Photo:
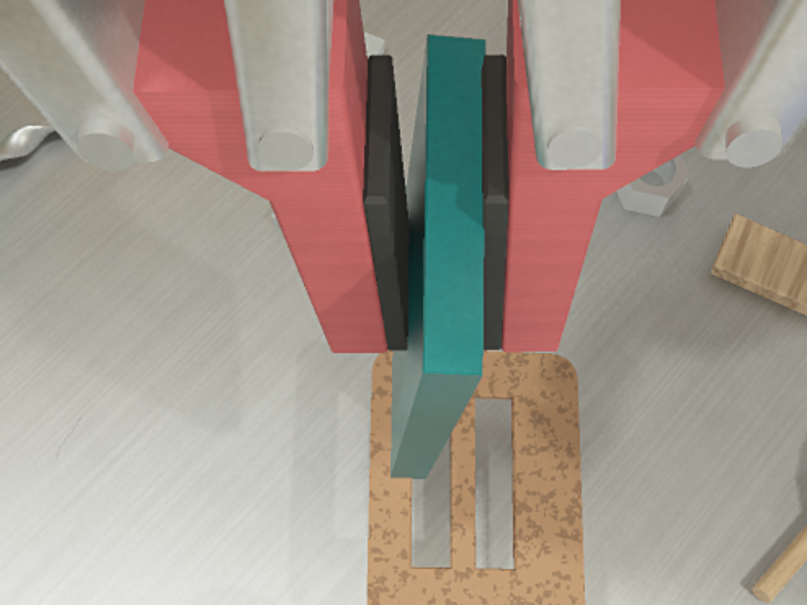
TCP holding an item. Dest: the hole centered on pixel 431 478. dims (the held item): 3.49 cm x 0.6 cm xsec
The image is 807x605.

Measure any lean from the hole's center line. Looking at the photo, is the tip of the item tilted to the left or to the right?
To the left.
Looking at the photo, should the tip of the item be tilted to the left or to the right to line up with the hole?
To the right.
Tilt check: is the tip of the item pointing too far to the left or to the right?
left
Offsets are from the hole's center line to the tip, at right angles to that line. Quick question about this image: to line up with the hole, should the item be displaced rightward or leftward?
It should be displaced rightward.
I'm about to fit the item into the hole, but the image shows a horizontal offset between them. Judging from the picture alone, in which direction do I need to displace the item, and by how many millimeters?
Right, 7 mm.
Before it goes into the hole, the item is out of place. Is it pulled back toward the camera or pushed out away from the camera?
Pushed out
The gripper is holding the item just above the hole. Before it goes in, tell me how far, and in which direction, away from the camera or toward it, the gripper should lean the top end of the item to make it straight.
9 degrees, away from the camera
